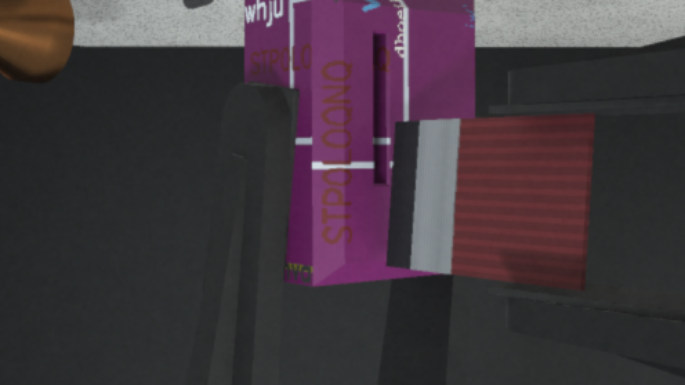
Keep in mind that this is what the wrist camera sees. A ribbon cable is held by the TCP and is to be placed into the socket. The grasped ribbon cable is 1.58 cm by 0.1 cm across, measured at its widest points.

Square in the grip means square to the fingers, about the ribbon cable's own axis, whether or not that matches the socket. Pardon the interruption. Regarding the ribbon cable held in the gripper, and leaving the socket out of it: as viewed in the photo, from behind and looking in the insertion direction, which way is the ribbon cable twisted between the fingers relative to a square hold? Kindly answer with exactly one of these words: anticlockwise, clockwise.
clockwise

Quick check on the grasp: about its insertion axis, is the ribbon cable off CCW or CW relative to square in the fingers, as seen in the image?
CW

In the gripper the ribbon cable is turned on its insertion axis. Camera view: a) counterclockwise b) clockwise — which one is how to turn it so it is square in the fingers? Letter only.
a

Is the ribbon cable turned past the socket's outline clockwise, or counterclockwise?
clockwise

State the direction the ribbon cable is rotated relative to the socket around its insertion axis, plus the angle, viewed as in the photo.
clockwise, 5°

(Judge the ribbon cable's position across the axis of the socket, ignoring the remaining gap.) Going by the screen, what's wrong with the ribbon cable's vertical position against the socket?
It's low
